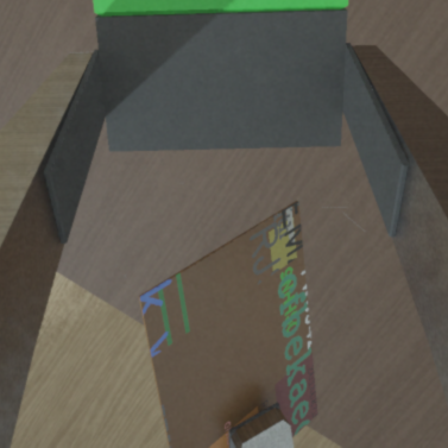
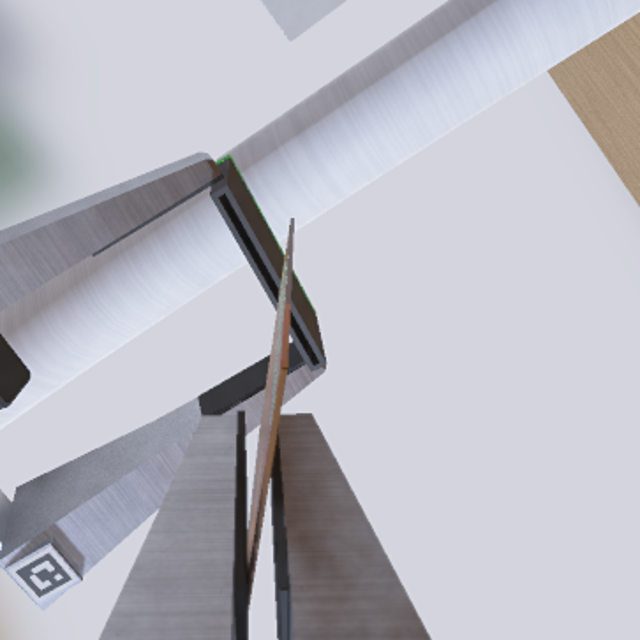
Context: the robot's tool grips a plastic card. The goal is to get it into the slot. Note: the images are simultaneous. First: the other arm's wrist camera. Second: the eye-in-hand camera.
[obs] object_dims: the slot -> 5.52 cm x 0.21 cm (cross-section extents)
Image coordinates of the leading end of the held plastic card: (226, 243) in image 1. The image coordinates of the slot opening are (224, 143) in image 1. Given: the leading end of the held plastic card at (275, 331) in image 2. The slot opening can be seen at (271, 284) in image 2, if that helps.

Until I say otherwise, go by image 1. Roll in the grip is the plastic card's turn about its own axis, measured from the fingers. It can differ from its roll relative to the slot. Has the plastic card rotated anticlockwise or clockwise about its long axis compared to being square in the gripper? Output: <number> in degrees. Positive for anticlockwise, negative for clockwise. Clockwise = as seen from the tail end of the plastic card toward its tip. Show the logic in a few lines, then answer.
Across its tip, its midline runs from (144, 293) to (294, 202)
Square in the fingers, that would run from (138, 284) to (302, 208)
So it's rolled about 9° clockwise
=> -9
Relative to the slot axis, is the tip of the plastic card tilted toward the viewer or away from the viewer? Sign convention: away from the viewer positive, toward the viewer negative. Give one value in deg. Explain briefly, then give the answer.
Tip at (226, 243)
50 mm back along its center line: (245, 383)
If it were straight, that would be at (230, 379)
The difference has a component of 4.5 px toward the viewer
At about 3.23 px/mm, that's 4.5 / 3.23 = 1.4 mm
Its tail end leans asin(1.4 / 50) = 2° that way, so its tip points away from the viewer
=> 2
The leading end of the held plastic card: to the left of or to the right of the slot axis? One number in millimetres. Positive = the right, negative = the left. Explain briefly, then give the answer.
Tip at (226, 243), slot at (224, 143)
Gap along the axis ≈ 31.0 mm
Pushed straight in, it lands at (223, 143)
Its miss has a component of 0.8 px to the left
Scale that way ≈ 3.91 px/mm
Offset = 0.8 / 3.91 = 0.2 mm
=> -0.2
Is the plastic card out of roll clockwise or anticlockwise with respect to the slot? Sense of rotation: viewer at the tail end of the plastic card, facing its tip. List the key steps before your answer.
Across its tip, its midline runs from (144, 293) to (294, 202)
Matched to the slot, that would run from (134, 252) to (320, 234)
So it's rolled about 36° clockwise
=> Clockwise
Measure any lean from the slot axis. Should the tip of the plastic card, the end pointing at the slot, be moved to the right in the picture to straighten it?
Yes
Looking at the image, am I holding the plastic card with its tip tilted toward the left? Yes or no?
Yes
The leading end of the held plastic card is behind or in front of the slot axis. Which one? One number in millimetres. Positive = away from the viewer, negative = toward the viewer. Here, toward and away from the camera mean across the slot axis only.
-0.2
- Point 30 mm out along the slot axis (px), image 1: (227, 240)
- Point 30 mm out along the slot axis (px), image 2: (275, 329)
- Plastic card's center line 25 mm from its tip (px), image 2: (271, 373)
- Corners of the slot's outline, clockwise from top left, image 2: (218, 198), (225, 194), (319, 362), (313, 365)
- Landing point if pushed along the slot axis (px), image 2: (271, 285)
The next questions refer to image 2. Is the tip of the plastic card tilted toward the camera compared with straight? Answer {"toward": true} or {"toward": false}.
{"toward": false}
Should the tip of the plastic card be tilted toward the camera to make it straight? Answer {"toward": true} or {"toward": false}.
{"toward": true}
